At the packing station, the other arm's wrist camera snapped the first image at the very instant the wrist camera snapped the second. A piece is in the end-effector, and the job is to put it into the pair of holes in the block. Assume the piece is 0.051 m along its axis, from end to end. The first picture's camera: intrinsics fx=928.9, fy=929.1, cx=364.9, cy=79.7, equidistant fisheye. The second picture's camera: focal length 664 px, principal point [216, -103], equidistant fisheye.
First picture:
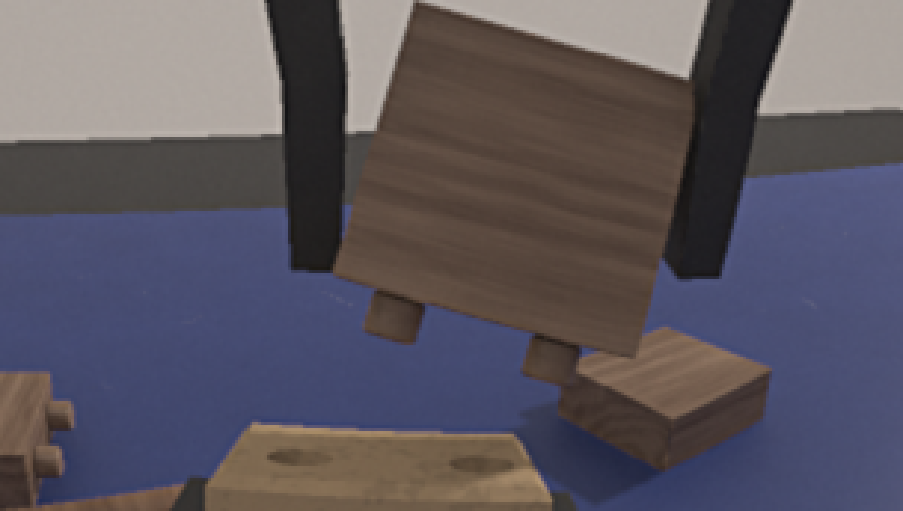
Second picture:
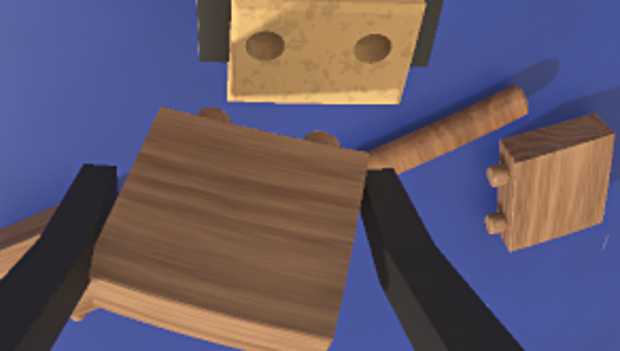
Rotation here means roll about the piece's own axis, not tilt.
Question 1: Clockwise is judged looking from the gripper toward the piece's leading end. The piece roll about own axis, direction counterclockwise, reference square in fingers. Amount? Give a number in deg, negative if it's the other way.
-2
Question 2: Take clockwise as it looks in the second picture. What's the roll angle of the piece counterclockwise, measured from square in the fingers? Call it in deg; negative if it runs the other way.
-2
